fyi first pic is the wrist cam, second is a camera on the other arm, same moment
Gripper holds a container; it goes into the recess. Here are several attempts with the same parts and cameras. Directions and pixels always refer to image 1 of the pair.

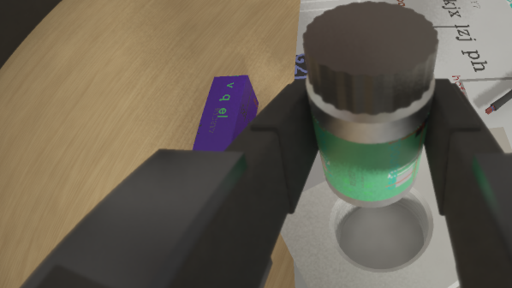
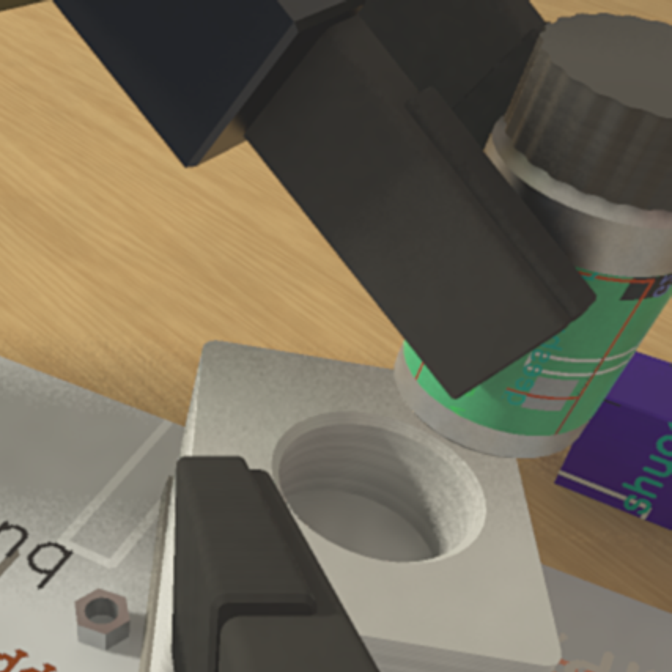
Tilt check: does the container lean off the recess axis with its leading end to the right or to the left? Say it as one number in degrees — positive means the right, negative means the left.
-2

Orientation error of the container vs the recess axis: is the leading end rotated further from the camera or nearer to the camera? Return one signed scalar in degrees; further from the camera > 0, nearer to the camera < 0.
-1

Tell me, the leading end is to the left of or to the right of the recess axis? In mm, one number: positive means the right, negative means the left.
-2.9
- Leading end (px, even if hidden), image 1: x=370, y=168

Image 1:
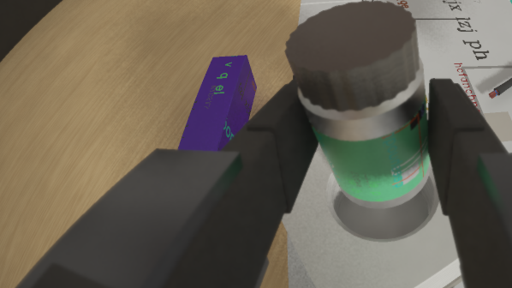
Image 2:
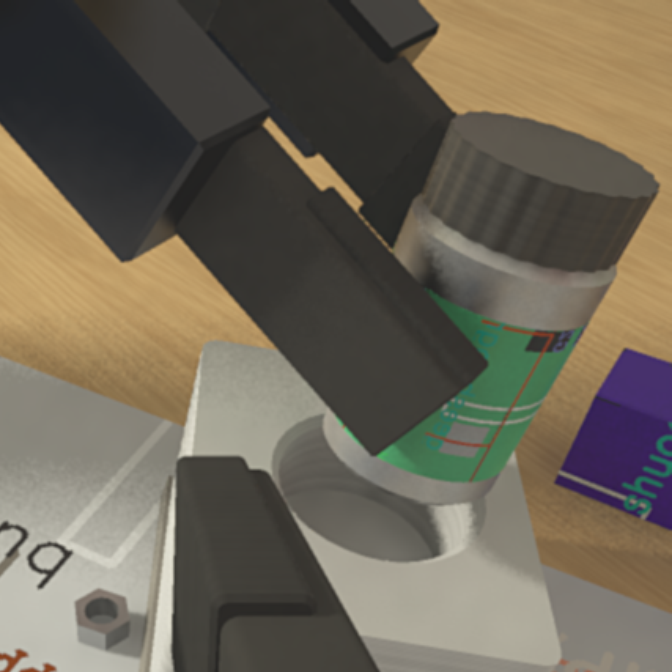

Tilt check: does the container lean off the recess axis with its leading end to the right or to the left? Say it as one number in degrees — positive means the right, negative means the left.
8

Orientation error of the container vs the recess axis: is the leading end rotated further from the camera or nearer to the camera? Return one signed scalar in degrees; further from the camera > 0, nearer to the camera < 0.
0

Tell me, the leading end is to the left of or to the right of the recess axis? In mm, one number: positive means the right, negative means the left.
0.3
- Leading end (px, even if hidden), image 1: x=383, y=169

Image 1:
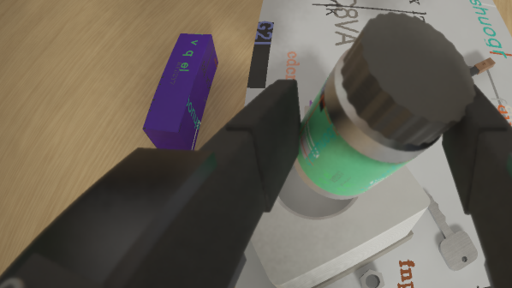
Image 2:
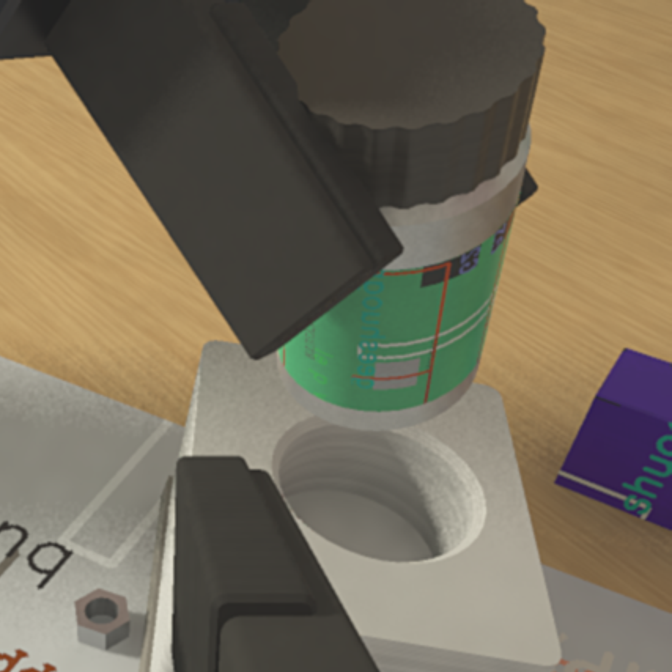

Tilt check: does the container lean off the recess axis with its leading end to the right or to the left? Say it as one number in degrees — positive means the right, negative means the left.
-18

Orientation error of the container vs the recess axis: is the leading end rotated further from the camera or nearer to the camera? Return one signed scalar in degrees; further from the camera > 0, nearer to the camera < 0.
7

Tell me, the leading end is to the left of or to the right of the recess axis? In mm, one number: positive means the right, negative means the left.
7.8
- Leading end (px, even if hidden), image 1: x=334, y=156
